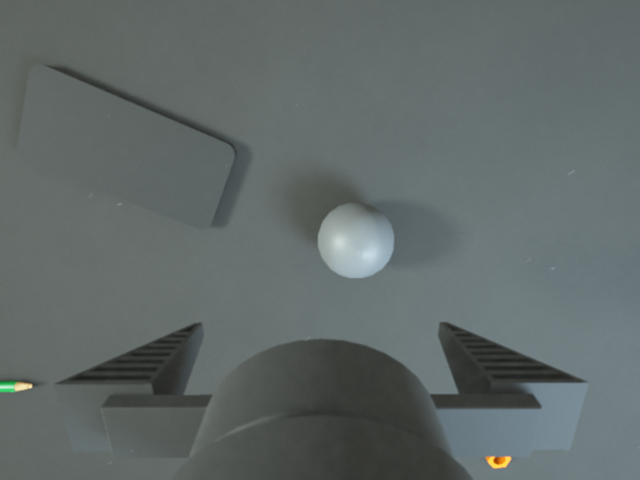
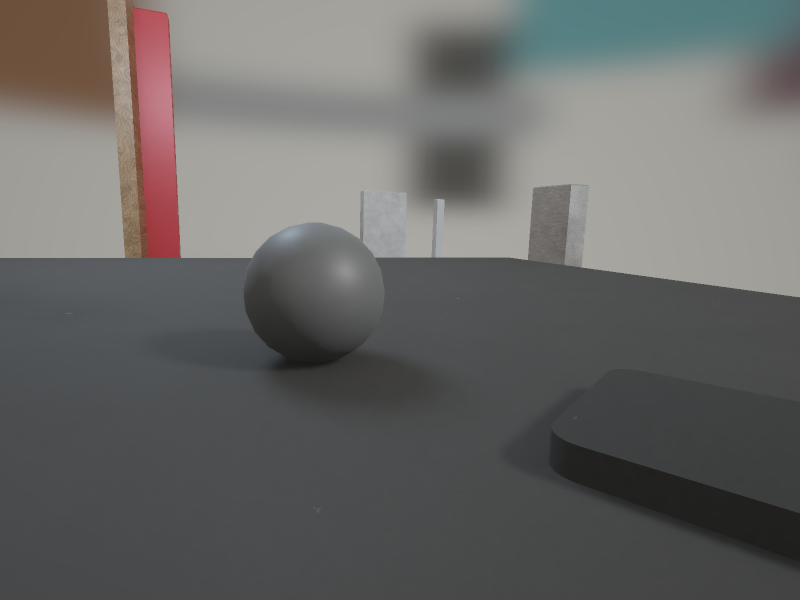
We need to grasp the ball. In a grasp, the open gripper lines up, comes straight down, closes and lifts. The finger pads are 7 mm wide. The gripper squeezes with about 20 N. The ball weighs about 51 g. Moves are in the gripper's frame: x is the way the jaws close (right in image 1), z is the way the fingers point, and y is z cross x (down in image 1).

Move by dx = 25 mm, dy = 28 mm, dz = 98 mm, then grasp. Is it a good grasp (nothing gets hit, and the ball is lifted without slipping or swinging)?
No

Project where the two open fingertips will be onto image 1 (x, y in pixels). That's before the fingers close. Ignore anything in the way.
(284, 286) and (430, 286)

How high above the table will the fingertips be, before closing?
51 mm

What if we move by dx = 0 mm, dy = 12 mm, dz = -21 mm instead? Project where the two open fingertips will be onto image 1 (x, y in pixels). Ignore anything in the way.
(190, 387) and (451, 387)

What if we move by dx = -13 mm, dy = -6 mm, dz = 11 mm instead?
(178, 305) and (402, 304)
